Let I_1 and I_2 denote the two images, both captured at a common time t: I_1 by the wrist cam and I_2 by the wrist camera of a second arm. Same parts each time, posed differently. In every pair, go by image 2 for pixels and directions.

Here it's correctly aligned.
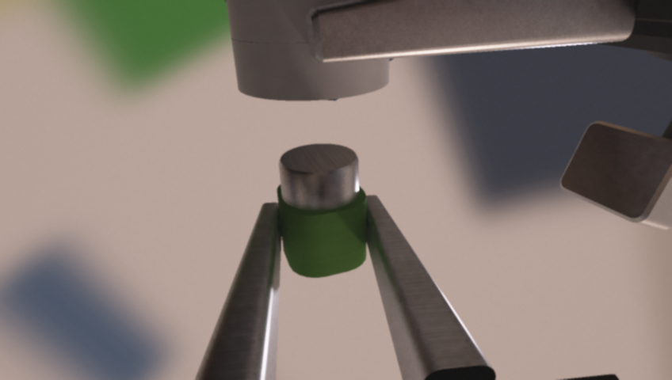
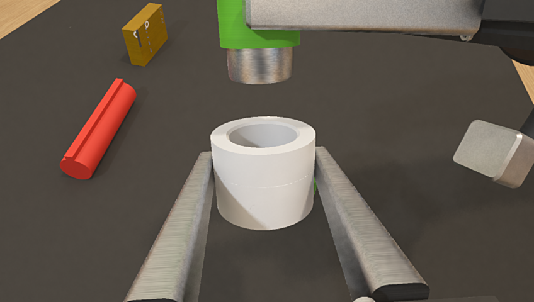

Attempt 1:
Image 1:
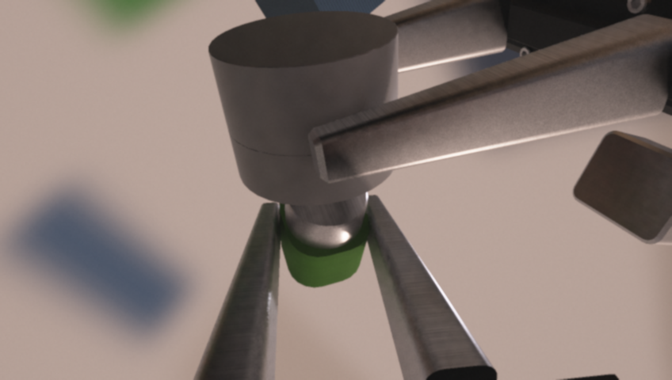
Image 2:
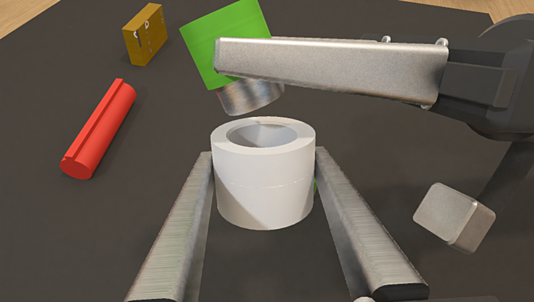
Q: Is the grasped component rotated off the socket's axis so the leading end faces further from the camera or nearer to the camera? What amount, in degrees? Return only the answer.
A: nearer, 3°
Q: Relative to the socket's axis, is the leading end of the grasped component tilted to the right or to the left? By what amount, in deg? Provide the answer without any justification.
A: right, 21°
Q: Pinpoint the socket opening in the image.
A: (263, 132)
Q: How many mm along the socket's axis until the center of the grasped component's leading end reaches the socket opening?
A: 13.4 mm

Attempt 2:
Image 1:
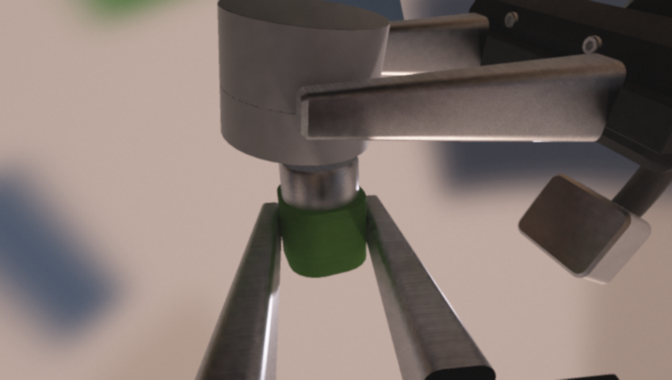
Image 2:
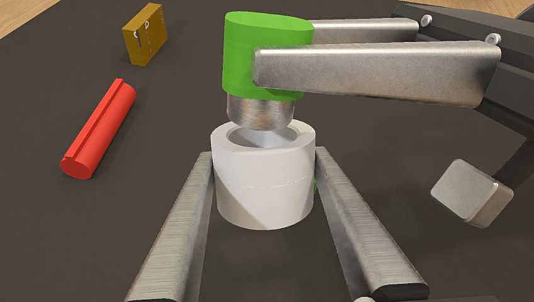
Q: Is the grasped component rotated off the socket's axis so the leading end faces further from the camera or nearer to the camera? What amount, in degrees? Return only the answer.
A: further, 7°
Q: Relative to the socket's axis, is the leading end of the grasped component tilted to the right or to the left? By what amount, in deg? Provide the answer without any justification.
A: left, 7°
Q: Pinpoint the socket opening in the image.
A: (263, 132)
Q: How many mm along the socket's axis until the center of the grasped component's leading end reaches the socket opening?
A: 9.4 mm

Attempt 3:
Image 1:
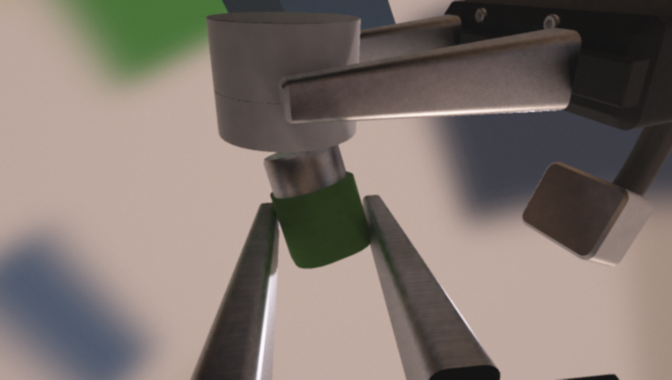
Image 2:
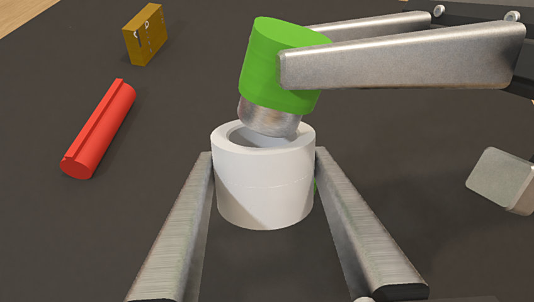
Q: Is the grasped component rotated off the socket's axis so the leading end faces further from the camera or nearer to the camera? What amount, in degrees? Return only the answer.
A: further, 12°
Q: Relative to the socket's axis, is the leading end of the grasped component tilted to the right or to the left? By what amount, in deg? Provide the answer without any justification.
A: left, 17°
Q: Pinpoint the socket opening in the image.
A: (263, 132)
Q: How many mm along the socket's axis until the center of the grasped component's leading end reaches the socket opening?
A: 6.4 mm

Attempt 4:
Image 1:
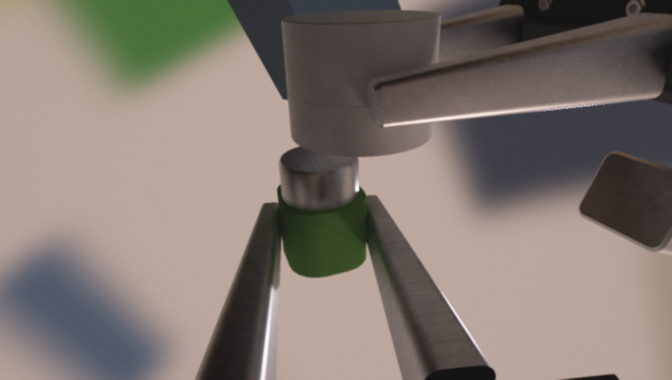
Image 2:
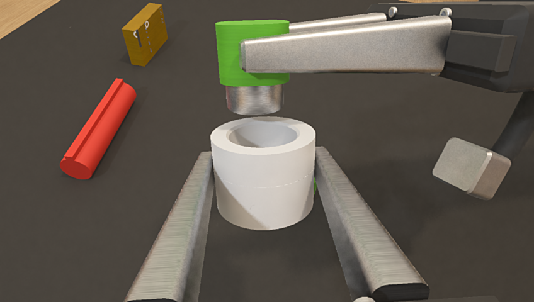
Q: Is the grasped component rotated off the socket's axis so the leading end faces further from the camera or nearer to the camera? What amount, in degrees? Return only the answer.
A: 0°
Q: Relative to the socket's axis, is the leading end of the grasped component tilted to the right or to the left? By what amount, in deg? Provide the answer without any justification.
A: 0°
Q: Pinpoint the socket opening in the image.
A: (263, 132)
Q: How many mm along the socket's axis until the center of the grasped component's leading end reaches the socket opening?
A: 7.1 mm

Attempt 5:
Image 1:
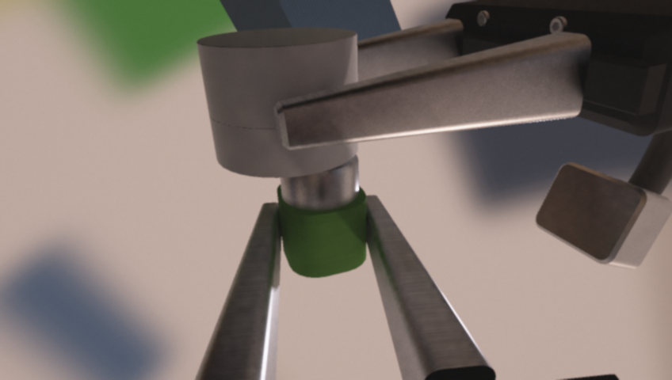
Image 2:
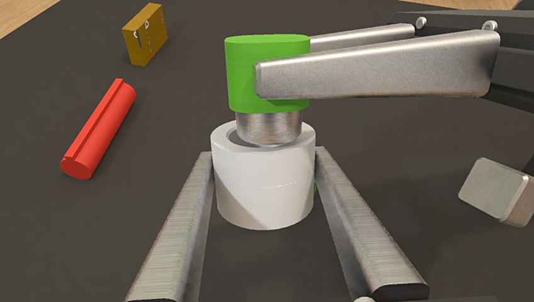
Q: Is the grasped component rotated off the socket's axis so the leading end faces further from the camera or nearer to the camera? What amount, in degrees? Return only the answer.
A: 0°
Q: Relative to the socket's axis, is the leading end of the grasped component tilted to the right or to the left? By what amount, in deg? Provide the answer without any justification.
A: 0°
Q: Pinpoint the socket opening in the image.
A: (263, 132)
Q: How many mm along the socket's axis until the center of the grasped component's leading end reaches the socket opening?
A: 3.2 mm
